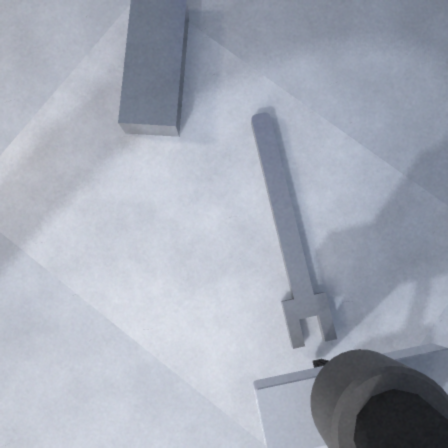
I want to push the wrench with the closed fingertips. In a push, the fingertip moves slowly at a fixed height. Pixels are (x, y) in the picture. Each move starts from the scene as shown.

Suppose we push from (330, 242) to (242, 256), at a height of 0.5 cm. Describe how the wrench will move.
It slides, and turns clockwise by about 30° (seen from above).

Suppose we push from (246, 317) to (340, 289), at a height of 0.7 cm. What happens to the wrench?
It slides, and turns counterclockwise by about 25° (seen from above).

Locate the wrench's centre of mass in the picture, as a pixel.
(288, 235)

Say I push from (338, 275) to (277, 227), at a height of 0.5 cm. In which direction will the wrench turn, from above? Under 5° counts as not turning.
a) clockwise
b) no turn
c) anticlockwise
b

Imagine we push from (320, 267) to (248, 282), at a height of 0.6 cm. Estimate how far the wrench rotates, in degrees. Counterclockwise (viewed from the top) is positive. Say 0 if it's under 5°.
-28

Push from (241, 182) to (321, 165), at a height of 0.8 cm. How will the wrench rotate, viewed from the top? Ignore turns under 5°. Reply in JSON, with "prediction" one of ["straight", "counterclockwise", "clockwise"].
{"prediction": "clockwise"}

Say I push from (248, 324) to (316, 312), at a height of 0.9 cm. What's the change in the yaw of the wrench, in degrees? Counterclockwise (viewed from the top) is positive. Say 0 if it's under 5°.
14

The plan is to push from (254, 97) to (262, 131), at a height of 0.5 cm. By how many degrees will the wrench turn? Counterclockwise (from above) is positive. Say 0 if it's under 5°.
0

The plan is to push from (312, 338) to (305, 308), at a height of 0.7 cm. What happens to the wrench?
It slides along with almost no turn.

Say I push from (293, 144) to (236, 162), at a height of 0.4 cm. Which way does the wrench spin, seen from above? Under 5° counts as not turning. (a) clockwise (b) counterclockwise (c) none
b

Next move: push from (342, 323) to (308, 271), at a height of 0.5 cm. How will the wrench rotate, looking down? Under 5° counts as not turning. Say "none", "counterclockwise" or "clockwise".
none

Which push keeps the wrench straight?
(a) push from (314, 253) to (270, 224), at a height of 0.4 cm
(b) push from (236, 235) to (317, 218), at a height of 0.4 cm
(a)

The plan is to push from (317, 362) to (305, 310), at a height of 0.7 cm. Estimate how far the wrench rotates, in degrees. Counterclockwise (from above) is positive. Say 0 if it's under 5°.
0
